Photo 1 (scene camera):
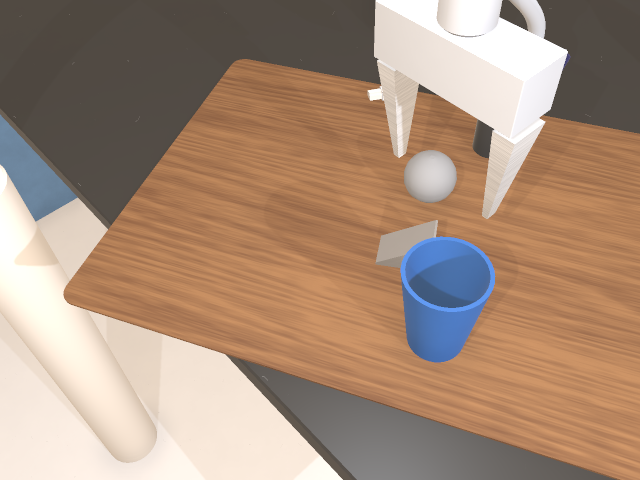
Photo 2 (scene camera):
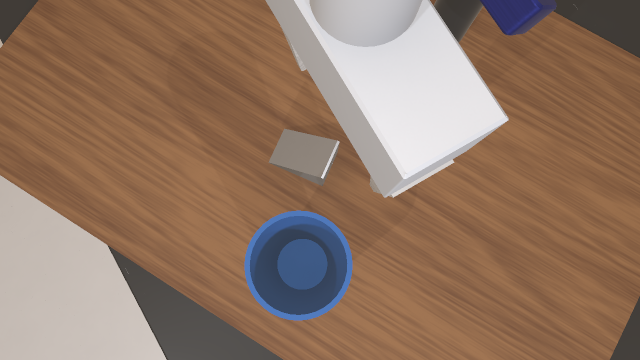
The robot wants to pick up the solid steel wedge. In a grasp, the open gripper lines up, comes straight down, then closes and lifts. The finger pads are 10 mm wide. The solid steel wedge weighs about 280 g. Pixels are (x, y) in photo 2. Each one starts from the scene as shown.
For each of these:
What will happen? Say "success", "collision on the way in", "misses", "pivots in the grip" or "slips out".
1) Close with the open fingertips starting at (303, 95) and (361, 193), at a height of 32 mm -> slips out
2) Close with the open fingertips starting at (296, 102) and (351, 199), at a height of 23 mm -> slips out
